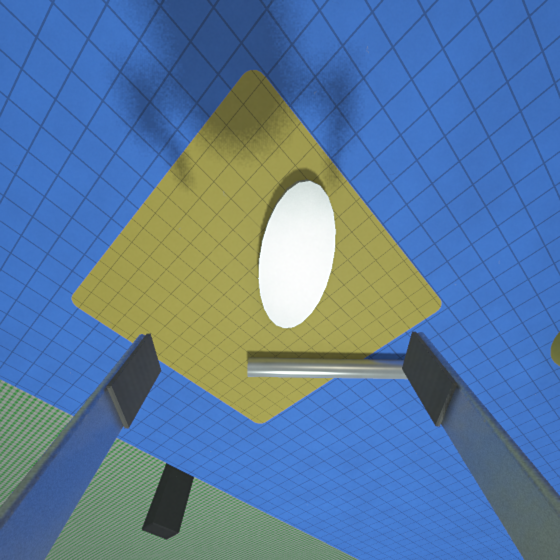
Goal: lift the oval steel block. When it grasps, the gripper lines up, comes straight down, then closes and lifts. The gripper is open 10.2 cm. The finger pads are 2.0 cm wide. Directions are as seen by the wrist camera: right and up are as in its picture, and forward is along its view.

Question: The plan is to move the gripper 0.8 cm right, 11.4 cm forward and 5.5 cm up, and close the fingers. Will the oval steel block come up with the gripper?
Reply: Yes.

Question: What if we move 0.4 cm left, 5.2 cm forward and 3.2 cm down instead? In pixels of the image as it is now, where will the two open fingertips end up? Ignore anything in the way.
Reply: [191, 380] and [357, 378]

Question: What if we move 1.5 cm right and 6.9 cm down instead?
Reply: [192, 521] and [442, 519]
